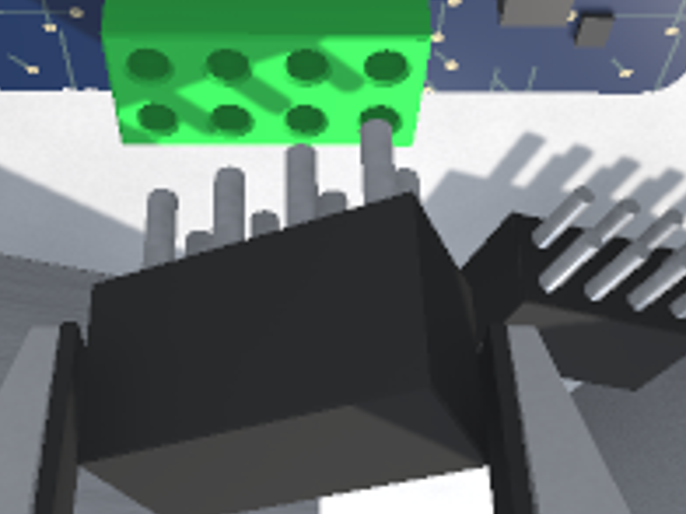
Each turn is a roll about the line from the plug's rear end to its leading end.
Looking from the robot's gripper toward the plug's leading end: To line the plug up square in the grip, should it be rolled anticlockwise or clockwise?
clockwise
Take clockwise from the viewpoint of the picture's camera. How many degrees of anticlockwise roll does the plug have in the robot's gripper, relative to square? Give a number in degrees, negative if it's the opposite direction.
+25
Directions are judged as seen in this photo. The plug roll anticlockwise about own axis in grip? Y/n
yes
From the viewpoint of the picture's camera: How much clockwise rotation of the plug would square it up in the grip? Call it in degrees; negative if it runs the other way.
+25
